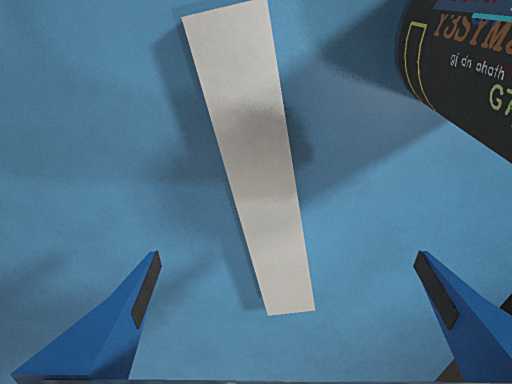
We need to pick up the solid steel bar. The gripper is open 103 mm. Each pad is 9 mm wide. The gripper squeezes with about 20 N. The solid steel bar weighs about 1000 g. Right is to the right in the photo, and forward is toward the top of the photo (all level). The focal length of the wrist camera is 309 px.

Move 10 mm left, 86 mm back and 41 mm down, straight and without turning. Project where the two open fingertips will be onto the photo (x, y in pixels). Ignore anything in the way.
(183, 307) and (338, 307)

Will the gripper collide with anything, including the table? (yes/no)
no
